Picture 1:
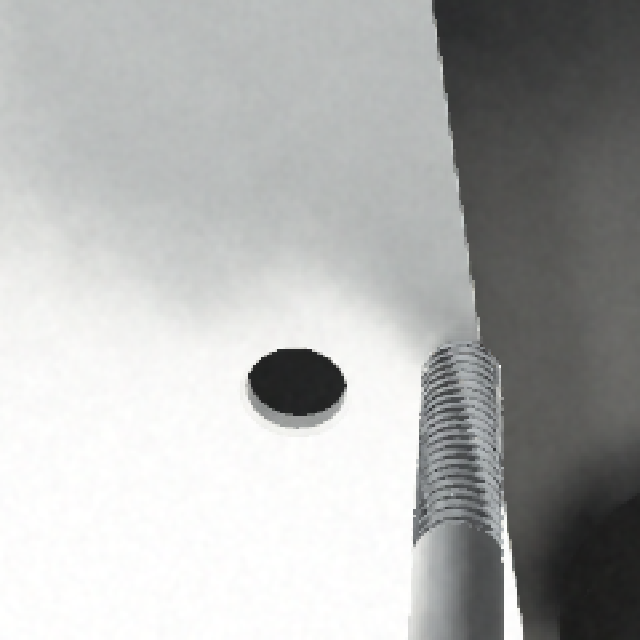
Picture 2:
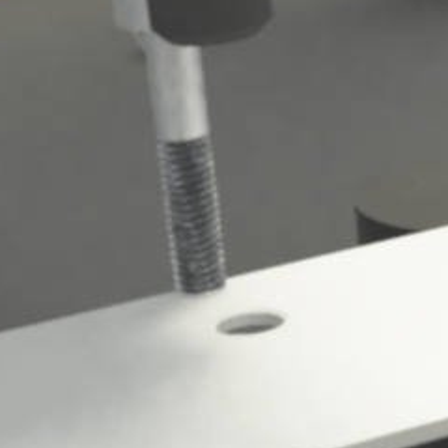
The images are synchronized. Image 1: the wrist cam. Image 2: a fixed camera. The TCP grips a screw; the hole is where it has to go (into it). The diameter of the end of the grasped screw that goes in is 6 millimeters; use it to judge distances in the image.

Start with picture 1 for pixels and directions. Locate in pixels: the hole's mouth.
[295, 392]
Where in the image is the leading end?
[461, 371]
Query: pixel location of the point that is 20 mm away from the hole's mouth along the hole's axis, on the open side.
[268, 600]
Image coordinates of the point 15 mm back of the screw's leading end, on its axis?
[458, 519]
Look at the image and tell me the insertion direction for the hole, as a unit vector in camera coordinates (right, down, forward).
[0.00, -0.40, 0.92]
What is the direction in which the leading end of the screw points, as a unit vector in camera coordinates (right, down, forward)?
[0.02, -0.40, 0.92]
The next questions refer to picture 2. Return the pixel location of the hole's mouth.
[249, 321]
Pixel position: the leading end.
[201, 288]
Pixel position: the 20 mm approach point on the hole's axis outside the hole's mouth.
[228, 143]
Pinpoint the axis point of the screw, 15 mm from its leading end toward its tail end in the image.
[186, 161]
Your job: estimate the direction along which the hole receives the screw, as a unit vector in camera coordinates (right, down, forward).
[0.07, 0.92, 0.39]
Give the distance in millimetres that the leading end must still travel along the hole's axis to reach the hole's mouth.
0.2 mm
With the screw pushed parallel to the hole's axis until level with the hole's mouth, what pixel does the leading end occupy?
[201, 290]
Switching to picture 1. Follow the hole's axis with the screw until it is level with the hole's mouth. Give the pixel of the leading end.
[461, 369]
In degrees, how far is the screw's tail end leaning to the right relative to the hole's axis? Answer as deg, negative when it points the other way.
-1
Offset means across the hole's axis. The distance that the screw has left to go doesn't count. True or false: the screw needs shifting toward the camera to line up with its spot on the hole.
False
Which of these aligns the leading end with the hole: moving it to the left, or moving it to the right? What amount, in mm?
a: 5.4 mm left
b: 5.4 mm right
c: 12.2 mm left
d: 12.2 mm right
c
